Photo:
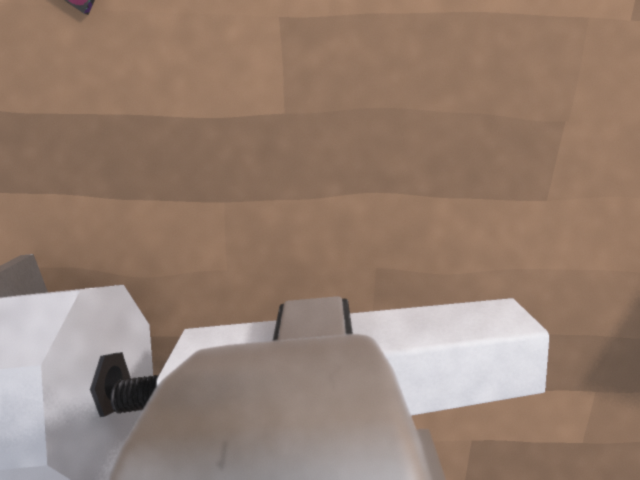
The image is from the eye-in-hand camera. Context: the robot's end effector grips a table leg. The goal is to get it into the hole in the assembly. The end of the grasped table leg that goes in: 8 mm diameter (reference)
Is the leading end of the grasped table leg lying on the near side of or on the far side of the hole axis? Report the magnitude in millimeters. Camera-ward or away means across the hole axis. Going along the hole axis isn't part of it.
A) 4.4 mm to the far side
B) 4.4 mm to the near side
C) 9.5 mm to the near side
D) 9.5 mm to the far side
B
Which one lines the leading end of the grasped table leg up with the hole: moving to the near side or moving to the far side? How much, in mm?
4.4 mm to the far side
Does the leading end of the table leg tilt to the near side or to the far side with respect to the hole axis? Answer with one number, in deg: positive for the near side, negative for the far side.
-1
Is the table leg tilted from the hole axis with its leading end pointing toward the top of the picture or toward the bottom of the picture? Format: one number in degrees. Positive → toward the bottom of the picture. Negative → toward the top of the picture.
2
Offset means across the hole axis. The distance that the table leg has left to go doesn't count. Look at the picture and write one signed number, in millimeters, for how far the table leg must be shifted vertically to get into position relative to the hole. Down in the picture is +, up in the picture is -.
-3.4 mm
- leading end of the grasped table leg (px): (119, 396)
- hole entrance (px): (114, 382)
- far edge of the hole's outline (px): (122, 382)
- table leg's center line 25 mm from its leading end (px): (220, 383)
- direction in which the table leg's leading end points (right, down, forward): [-0.99, 0.14, 0.02]
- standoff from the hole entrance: 4.0 mm
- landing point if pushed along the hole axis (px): (103, 397)
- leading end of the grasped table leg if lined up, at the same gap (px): (129, 381)
